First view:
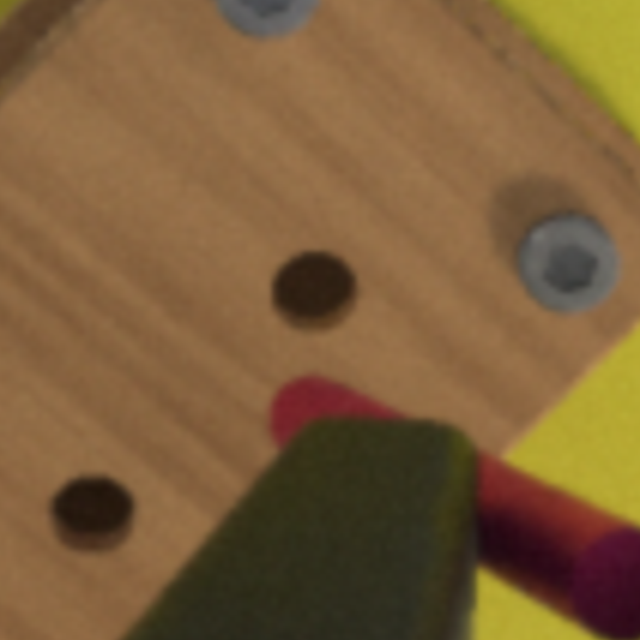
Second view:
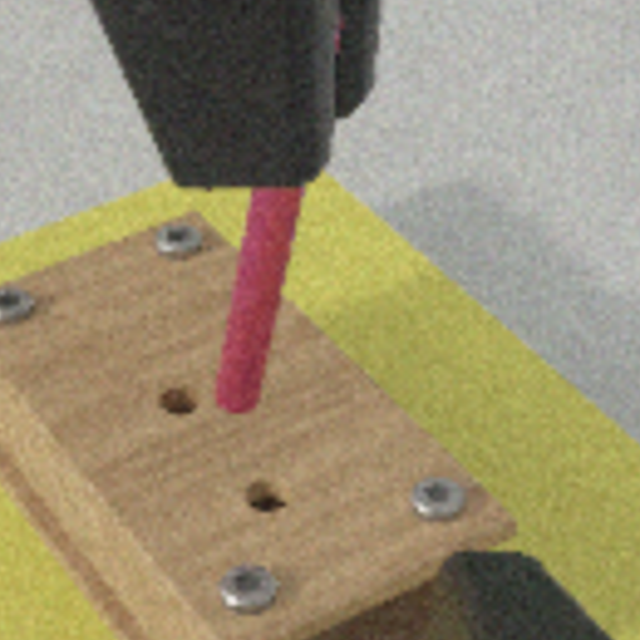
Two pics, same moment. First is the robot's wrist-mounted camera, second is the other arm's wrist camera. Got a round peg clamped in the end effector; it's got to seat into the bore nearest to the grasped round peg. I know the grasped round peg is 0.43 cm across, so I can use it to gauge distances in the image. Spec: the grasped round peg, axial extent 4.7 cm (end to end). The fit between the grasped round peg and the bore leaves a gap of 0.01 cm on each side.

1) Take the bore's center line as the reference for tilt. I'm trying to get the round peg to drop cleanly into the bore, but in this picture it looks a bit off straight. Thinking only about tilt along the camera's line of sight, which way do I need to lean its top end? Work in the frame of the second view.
Away from the camera
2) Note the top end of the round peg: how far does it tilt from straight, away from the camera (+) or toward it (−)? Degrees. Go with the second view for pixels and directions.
-13°
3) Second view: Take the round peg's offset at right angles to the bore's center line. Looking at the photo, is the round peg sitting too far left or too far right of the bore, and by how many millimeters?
Too far left, 2.5 mm
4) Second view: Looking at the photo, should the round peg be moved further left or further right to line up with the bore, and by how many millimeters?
Further right, 2.5 mm
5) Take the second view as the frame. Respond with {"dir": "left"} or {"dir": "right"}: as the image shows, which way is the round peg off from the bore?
{"dir": "left"}
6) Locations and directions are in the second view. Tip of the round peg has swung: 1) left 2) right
1
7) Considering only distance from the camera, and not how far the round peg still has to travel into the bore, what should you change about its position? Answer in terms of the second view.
Move it closer to the camera
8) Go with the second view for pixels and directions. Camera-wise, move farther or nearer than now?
Nearer
